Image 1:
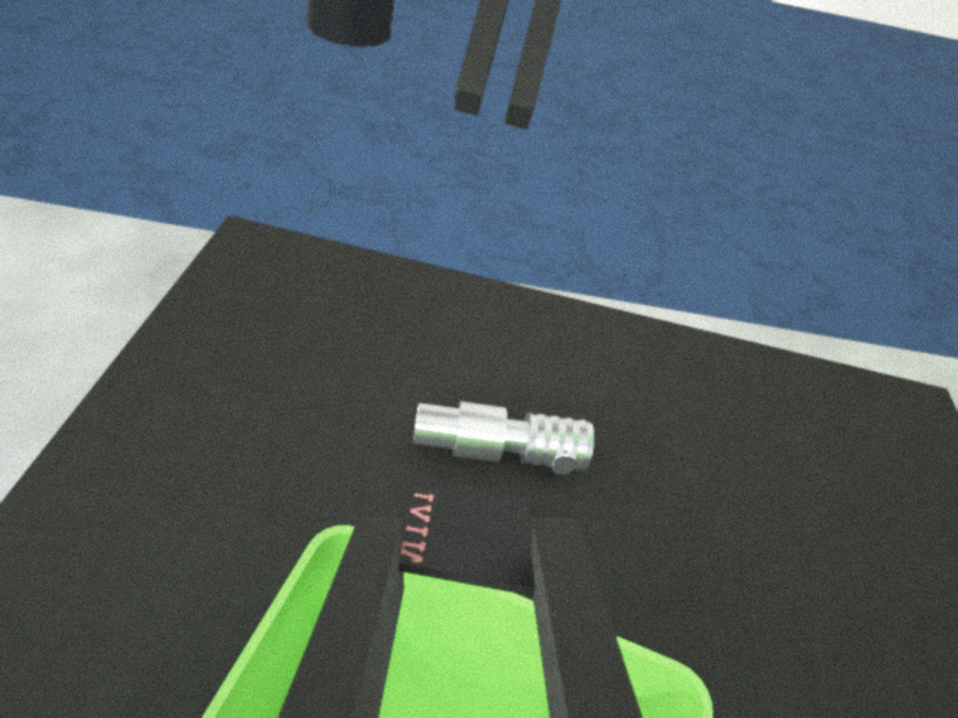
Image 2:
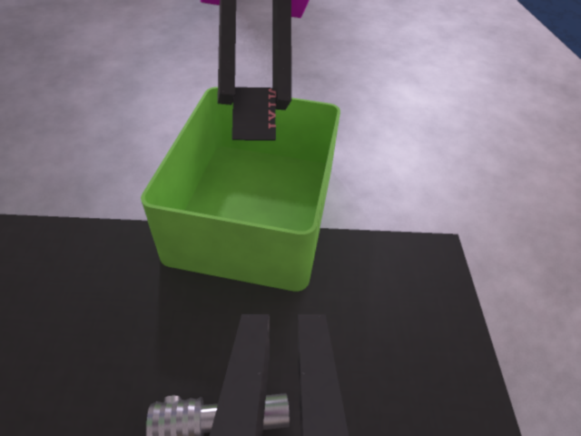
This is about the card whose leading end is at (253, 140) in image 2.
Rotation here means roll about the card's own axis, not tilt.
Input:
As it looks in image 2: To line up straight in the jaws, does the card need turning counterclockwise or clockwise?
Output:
clockwise

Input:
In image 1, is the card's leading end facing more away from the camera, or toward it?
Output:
away

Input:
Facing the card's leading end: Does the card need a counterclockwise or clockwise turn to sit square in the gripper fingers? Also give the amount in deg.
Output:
clockwise, 12 deg

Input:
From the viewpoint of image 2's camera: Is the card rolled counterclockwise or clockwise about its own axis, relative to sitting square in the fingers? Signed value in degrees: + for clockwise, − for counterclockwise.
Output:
-12
